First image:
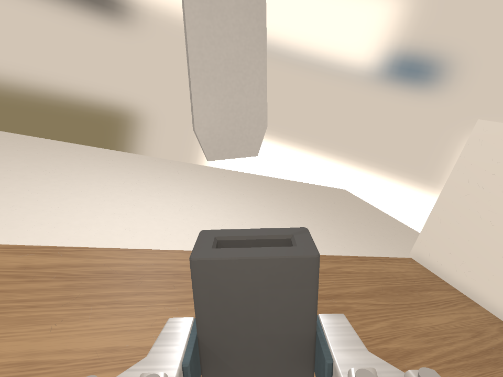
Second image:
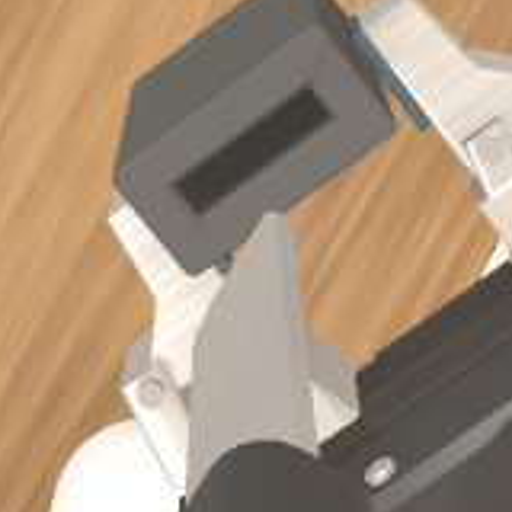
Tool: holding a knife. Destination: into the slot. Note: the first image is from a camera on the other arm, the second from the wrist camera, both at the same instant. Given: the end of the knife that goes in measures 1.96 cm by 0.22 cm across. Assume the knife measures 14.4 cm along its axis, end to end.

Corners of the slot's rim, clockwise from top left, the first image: (217, 237), (290, 235), (293, 244), (215, 246)
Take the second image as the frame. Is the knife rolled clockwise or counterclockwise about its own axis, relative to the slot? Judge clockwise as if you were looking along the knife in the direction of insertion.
Counterclockwise
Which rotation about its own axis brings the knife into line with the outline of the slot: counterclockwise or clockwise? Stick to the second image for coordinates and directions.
Clockwise
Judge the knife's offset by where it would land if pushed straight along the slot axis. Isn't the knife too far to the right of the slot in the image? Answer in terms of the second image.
No
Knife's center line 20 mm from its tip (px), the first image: (229, 78)
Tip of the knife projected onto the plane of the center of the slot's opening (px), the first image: (237, 247)
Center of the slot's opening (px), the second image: (253, 154)
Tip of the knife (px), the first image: (233, 158)
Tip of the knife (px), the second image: (241, 260)
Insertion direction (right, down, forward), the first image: [0.03, 0.96, 0.29]
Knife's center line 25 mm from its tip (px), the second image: (243, 339)
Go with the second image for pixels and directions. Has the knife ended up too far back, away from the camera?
Yes
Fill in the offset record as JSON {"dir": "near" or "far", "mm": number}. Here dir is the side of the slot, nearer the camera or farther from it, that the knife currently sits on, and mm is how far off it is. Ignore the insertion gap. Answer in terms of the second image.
{"dir": "far", "mm": 6}
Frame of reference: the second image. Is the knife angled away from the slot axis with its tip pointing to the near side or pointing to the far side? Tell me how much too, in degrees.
0°
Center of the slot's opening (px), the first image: (254, 241)
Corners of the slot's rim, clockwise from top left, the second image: (173, 187), (308, 87), (334, 121), (199, 219)
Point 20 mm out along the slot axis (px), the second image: (256, 199)
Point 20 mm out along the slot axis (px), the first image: (252, 177)
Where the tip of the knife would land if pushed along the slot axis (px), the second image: (239, 194)
